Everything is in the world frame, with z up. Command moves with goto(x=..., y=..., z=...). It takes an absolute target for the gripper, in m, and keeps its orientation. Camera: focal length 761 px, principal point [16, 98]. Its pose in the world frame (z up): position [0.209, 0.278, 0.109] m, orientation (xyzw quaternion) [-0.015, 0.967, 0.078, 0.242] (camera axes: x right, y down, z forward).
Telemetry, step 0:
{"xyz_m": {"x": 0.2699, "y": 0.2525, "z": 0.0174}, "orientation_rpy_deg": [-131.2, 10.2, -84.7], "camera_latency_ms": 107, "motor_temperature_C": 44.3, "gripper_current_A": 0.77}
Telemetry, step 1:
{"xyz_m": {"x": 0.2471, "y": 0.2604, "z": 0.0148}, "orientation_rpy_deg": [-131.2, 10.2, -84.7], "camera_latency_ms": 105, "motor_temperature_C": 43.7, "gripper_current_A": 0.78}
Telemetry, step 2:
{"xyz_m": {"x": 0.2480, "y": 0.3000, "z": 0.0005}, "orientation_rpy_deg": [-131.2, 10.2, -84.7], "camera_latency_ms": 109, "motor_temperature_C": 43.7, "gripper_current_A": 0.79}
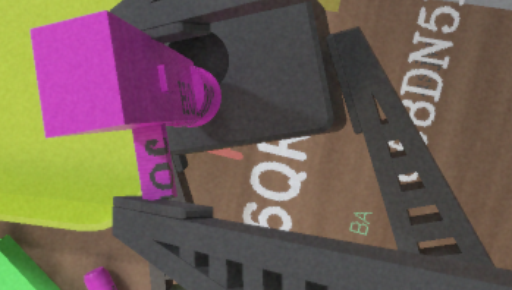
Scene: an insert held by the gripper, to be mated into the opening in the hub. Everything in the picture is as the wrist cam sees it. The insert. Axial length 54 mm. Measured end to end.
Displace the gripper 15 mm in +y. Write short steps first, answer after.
Now at {"x": 0.2480, "y": 0.3000, "z": 0.0005}
Move by {"x": 0.0000, "y": 0.0150, "z": 0.0000}
x: 0.2480 + 0.0000 = 0.2480
y: 0.3000 + 0.0150 = 0.3150
z: 0.0005 + 0.0000 = 0.0005
Final answer: goto(x=0.2480, y=0.3150, z=0.0005)
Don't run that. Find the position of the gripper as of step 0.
{"x": 0.2699, "y": 0.2525, "z": 0.0174}
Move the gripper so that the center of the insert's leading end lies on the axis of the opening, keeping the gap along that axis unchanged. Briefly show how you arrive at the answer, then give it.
Now at {"x": 0.2480, "y": 0.3000, "z": 0.0005}
Move by {"x": 0.0010, "y": -0.0066, "z": -0.0012}
x: 0.2480 + 0.0010 = 0.2490
y: 0.3000 - 0.0066 = 0.2934
z: 0.0005 - 0.0012 = -0.0007
Final answer: goto(x=0.2490, y=0.2934, z=-0.0007)
